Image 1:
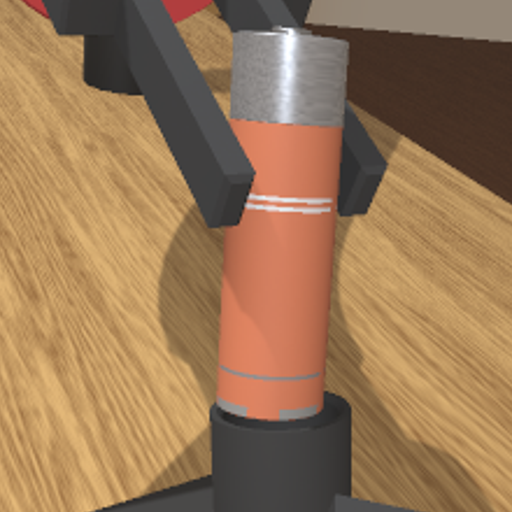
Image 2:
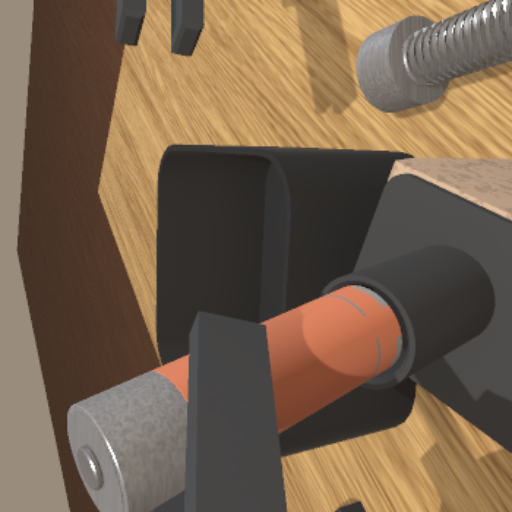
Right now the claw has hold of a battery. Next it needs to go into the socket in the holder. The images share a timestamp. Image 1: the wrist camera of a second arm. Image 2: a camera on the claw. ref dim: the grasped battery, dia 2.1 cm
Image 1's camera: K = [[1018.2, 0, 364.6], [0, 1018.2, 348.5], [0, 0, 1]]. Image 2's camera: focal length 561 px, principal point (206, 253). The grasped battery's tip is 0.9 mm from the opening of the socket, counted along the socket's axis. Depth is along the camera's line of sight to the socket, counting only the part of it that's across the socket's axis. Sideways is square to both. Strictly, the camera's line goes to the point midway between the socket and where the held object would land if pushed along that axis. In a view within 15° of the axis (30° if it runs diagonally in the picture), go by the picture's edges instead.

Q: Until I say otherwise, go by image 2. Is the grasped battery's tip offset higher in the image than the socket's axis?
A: yes
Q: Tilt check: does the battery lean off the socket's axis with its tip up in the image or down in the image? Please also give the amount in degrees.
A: 2° up
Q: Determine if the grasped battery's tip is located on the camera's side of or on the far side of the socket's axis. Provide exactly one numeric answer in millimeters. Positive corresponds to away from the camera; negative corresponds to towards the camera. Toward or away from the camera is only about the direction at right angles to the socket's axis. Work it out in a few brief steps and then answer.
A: Image 2: tip at (363, 328), socket at (361, 332)
Image 1: tip at (269, 405), socket at (280, 408)
Let g be the gap along the axis, d the offset away from image 2's camera, and s the offset downward in image 2
s ≈ -0.7 mm
In image 2 it looks -1.0 mm out along the axis: 0.65 g + 0.76 d = -1.0
In image 1 it looks 0.6 mm out along the axis: 0.95 g + 0.02 d + 0.33 s = 0.6
Solving: g = 0.9 mm, d = -2.1 mm
So: -2.1
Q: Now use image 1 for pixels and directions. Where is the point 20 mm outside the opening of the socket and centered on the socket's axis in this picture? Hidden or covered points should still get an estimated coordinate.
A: (278, 310)
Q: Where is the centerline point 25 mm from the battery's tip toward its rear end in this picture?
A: (277, 280)
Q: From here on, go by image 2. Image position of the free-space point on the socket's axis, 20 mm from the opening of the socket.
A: (305, 358)
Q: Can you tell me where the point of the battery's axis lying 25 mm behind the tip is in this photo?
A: (288, 366)
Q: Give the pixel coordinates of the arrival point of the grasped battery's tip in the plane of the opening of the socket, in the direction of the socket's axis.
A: (366, 326)
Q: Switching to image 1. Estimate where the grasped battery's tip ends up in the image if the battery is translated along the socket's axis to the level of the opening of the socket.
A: (269, 409)
